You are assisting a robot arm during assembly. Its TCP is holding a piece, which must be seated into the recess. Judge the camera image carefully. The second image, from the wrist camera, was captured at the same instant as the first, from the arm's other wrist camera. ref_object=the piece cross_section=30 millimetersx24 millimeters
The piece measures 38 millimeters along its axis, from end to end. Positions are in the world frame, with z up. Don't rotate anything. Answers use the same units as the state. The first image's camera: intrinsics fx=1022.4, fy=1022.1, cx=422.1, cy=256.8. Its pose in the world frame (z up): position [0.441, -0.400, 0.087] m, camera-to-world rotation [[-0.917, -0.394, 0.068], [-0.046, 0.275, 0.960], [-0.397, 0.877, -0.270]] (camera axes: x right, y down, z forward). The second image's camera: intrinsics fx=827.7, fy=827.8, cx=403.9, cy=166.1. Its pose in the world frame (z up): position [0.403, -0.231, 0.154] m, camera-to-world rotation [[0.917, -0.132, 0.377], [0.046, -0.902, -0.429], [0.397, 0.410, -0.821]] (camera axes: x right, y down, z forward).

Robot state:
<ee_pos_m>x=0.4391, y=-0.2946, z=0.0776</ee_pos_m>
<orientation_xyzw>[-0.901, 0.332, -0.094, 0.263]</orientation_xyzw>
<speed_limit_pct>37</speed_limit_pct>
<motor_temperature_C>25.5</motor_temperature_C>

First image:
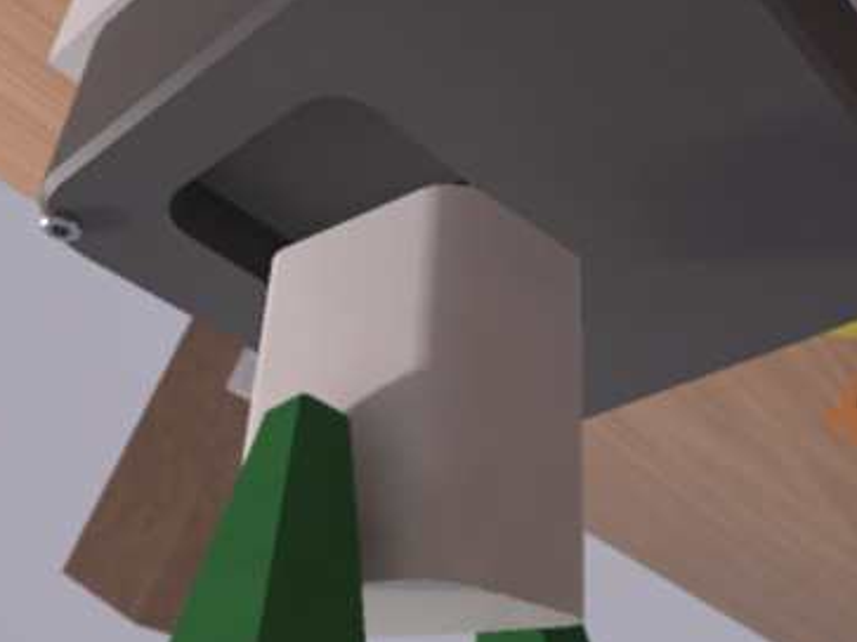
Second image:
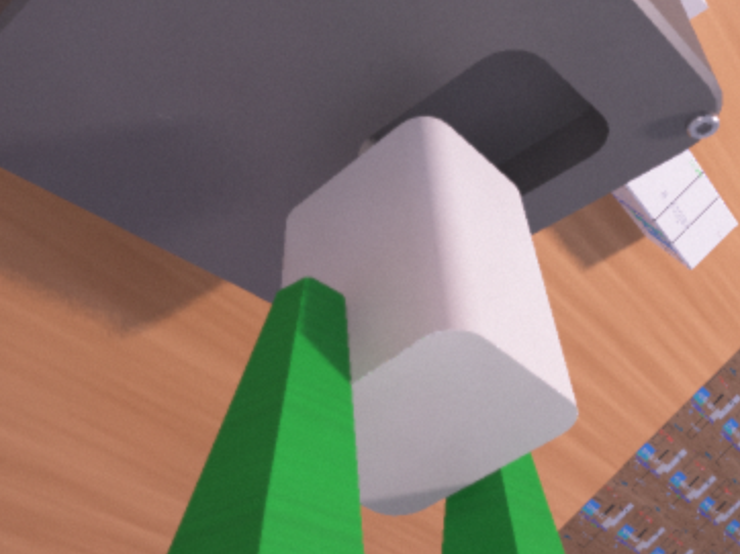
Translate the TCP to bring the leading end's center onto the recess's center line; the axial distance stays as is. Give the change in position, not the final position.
x=0.0113, y=0.0037, z=0.0056
